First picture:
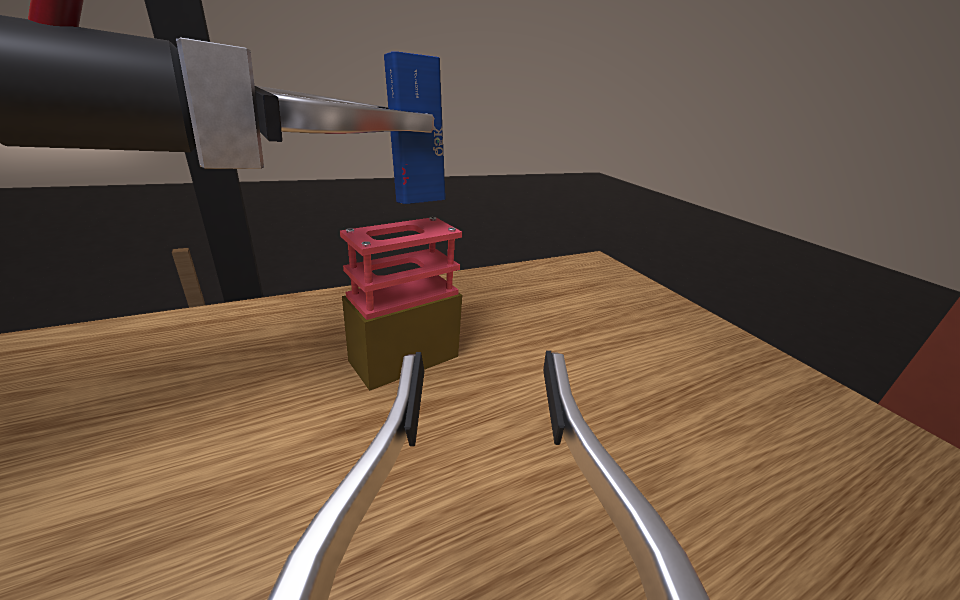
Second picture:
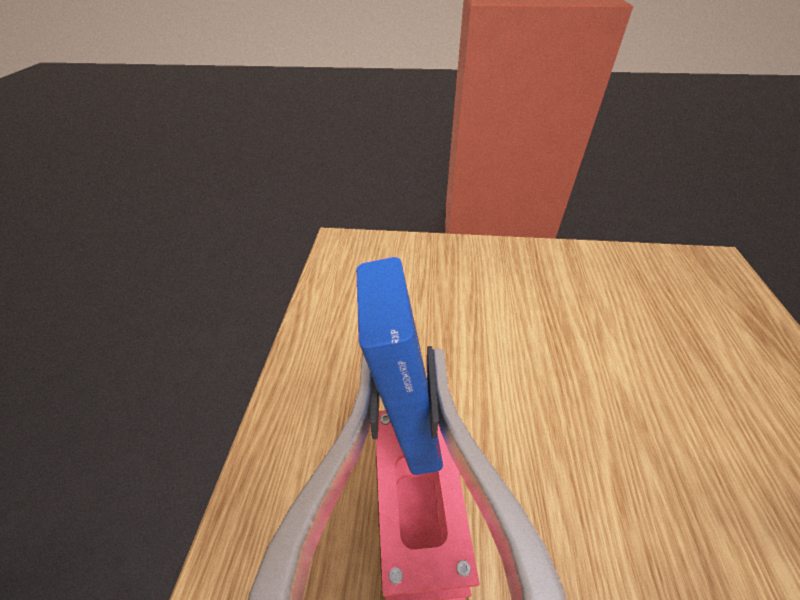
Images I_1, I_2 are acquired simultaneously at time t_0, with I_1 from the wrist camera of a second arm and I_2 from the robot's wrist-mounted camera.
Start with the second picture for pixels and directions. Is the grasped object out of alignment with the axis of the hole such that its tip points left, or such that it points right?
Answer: right
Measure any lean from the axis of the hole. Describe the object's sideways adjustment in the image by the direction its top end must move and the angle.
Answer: Right, 9°
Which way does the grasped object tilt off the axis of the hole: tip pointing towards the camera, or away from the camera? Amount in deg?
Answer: 1° away
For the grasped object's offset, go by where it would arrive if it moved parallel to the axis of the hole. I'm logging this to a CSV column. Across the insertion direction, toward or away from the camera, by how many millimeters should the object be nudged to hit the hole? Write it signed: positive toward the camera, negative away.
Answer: 19
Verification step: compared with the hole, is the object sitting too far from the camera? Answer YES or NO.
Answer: YES
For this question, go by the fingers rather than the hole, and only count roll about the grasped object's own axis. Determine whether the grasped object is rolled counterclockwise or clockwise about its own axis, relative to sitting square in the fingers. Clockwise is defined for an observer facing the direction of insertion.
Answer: counterclockwise
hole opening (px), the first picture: x=396, y=232
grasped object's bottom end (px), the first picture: x=421, y=201
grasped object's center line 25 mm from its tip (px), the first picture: x=419, y=164
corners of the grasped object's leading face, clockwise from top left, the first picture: x=395, y=202, x=436, y=197, x=446, y=199, x=405, y=204
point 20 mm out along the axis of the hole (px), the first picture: x=395, y=204
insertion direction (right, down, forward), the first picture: [-0.08, 0.87, 0.49]
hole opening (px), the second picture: x=419, y=496
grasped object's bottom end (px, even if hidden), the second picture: x=421, y=434
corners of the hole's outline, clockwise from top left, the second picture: x=394, y=454, x=435, y=451, x=450, y=545, x=401, y=550
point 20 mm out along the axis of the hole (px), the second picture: x=421, y=480
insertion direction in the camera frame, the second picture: [0.01, 0.70, 0.71]
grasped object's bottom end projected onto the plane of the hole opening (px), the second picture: x=420, y=454
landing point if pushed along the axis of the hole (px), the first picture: x=421, y=229
